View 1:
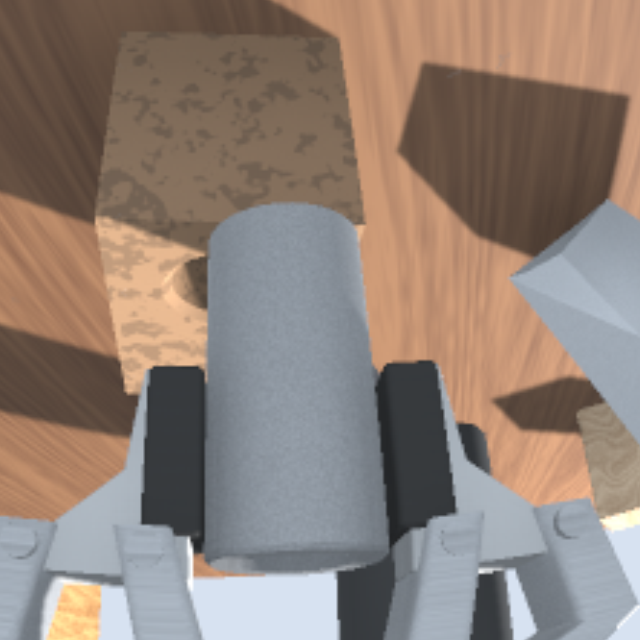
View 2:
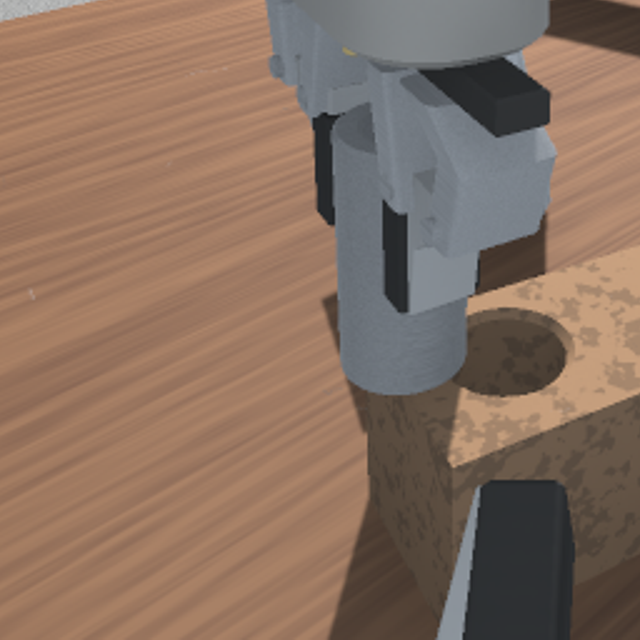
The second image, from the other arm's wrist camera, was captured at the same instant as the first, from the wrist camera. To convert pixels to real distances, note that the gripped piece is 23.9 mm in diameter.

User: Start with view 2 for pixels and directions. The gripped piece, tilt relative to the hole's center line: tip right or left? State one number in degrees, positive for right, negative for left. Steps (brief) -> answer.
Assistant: Tip at [404, 353]
10 mm back along its center line: [403, 311]
If it were straight, that would be at [403, 311]
The difference has a component of 0.0 px right
At about 5.37 px/mm, that's 0.0 / 5.37 = 0.0 mm
Its rear end leans asin(0.0 / 10) = 0° that way
Final answer: 0
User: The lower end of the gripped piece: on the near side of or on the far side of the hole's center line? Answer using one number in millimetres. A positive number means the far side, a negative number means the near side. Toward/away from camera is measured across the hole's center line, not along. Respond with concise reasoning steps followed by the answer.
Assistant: View 2: tip at [404, 353], hole at [506, 349]
View 1: tip at [283, 246], hole at [238, 292]
Let g be the gap along the axis, d the offset away from view 2's camera, and s the offset to the right in view 2
s ≈ -19.9 mm
In view 2 it looks -0.6 mm out along the axis: 0.78 g + 0.62 d + 0.03 s = -0.6
In view 1 it looks 7.2 mm across the axis (right is positive): 0.88 d - 0.47 s = 7.2
Solving: g = 1.9 mm, d = -2.4 mm
Final answer: -2.4
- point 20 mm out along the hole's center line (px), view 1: [239, 394]
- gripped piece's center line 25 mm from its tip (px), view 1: [290, 392]
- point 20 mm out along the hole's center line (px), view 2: [509, 266]
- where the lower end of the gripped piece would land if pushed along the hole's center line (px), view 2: [404, 362]
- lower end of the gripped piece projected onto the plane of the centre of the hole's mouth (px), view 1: [283, 235]
